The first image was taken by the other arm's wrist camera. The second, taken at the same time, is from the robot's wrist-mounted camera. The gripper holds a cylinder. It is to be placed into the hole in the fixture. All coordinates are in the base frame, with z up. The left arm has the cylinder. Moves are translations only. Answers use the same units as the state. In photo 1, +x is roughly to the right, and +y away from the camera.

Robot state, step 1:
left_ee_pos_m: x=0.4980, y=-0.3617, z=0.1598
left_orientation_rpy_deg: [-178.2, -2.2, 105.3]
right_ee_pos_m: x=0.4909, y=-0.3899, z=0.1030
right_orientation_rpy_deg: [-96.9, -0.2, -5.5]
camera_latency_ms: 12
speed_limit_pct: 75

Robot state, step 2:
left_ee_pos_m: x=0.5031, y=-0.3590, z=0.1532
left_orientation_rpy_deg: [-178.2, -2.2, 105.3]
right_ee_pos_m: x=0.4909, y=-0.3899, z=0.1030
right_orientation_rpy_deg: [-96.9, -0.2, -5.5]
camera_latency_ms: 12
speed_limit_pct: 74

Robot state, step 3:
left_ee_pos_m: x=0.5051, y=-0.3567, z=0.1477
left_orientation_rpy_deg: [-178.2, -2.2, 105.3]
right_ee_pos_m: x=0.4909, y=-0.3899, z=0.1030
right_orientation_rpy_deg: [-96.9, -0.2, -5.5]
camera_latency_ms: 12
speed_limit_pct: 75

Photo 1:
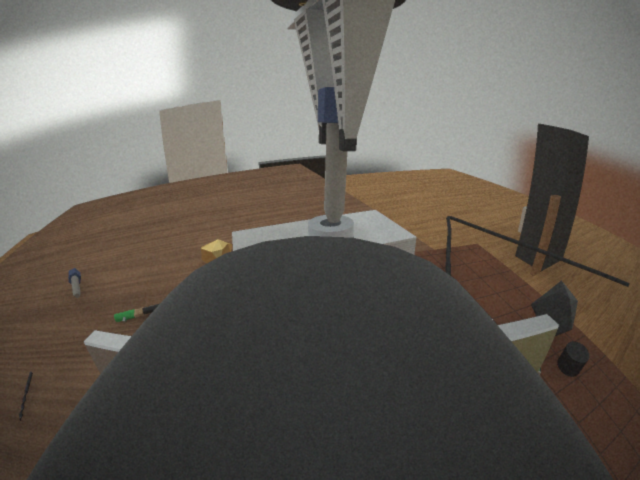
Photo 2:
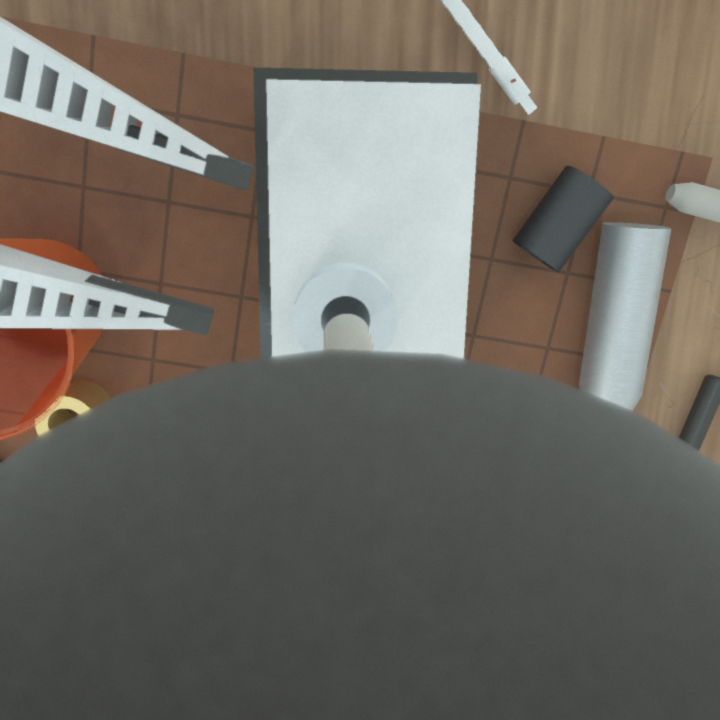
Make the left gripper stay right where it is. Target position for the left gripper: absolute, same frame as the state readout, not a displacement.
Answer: x=0.5051, y=-0.3567, z=0.1477
